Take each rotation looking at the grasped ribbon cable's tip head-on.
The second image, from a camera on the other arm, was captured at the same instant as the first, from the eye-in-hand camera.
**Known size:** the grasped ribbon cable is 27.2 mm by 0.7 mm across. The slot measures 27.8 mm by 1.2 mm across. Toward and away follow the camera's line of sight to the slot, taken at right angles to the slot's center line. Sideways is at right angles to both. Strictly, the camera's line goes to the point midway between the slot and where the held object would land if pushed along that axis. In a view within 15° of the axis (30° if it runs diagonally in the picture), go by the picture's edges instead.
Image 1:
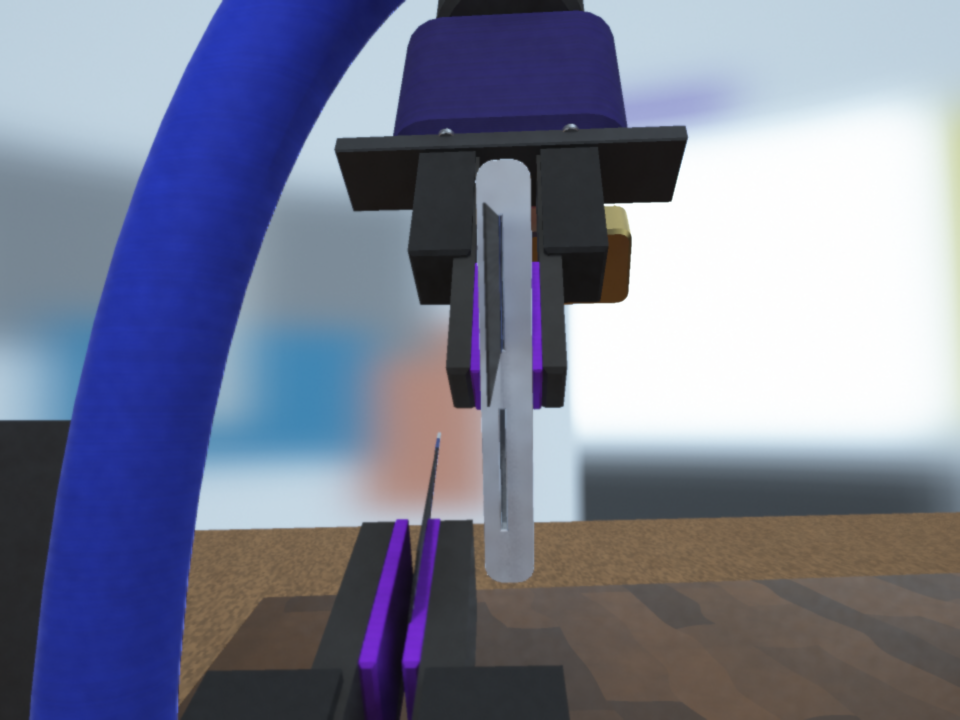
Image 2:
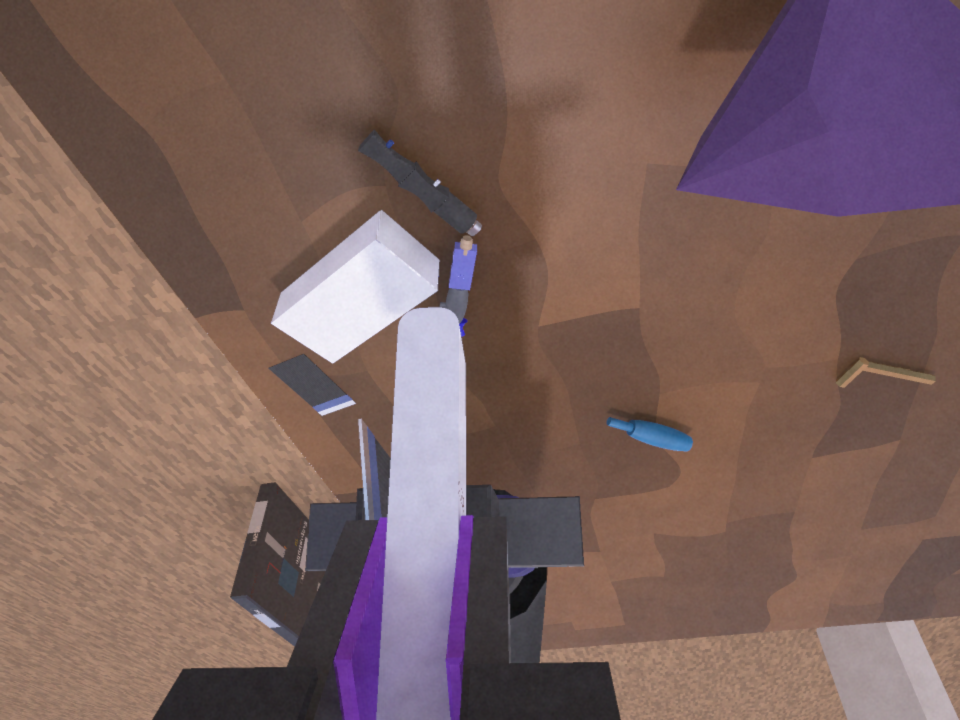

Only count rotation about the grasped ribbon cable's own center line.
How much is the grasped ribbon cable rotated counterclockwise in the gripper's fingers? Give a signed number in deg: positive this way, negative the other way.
9

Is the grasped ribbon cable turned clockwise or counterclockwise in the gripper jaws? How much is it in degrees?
Counterclockwise, 9 degrees

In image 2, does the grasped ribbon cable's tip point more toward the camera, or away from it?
Toward
